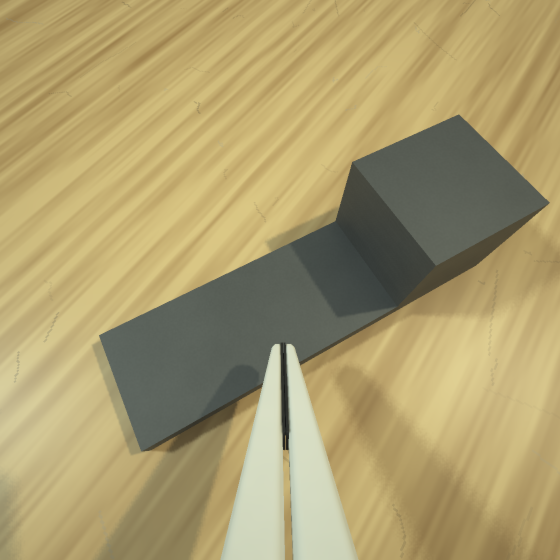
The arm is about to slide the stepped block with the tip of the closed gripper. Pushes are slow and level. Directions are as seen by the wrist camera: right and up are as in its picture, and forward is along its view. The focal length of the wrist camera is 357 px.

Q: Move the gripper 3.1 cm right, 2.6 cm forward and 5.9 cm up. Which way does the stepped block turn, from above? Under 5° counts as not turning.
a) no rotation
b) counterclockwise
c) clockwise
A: c
